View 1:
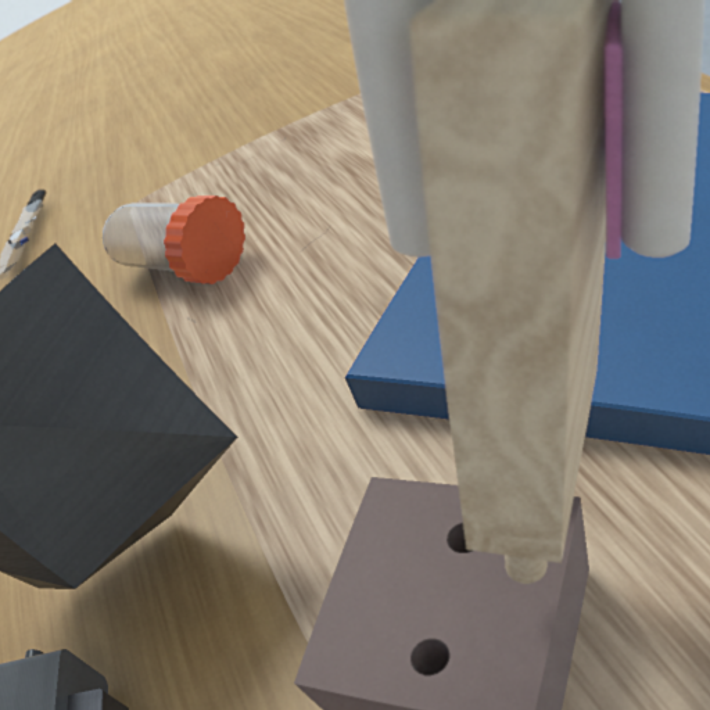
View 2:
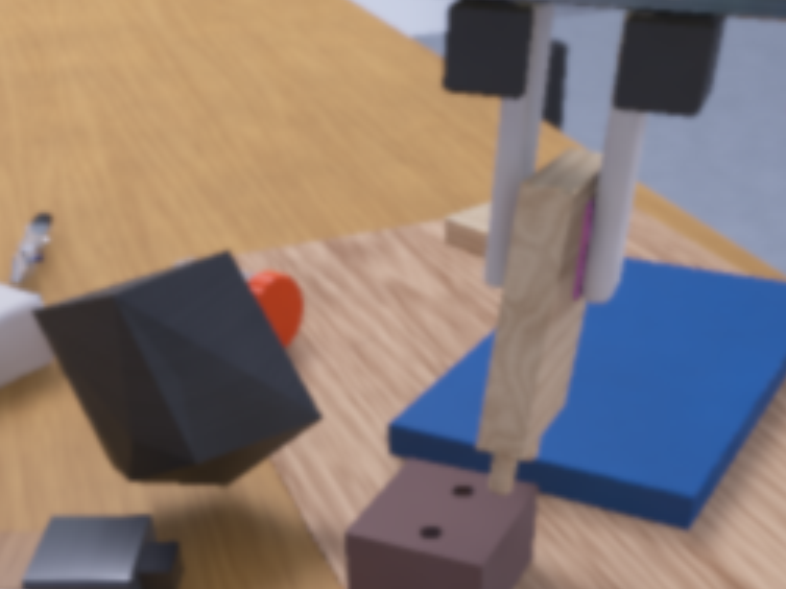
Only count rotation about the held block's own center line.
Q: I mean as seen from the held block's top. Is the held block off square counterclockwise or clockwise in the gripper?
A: clockwise
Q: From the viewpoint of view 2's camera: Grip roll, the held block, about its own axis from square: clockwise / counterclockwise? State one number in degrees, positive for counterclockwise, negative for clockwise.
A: -4
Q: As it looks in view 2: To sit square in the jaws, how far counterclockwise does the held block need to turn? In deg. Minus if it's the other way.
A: +4
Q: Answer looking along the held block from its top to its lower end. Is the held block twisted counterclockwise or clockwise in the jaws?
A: clockwise
